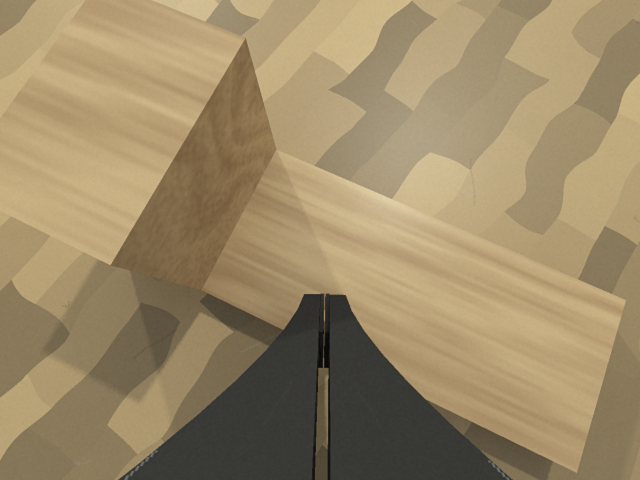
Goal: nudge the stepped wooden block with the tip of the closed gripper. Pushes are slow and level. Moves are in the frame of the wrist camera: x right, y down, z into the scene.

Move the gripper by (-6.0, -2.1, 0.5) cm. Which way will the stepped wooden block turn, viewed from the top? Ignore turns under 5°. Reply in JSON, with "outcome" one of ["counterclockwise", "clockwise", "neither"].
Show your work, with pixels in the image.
The push goes from (324, 310) to (121, 235).
In the image, it goes mostly left.
The center of mass is at (270, 224).
The push's line passes below the center of mass.
Pushing left, below the center of mass, turns it clockwise.
Answer: {"outcome": "clockwise"}

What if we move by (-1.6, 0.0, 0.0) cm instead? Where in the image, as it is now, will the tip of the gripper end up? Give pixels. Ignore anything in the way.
(266, 310)

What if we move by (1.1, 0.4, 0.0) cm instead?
(364, 324)
